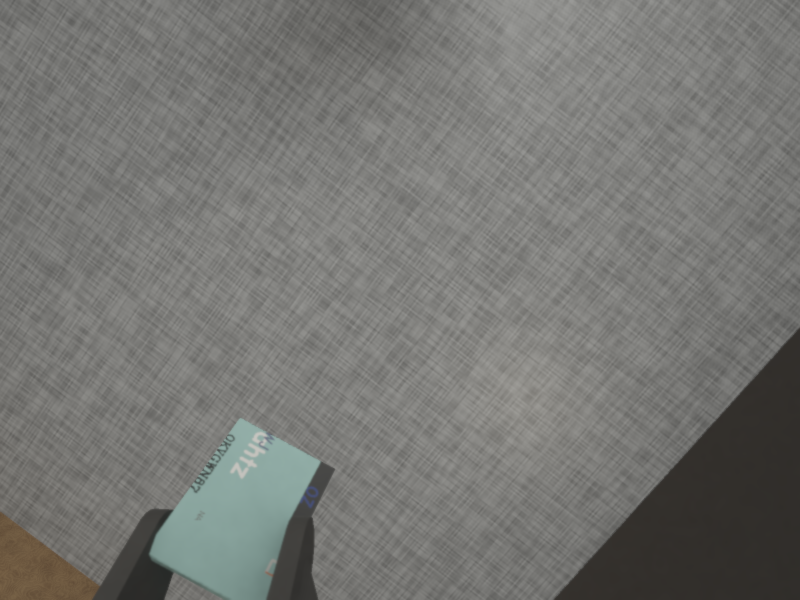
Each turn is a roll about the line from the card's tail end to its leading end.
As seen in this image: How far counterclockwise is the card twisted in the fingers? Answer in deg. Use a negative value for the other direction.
-20
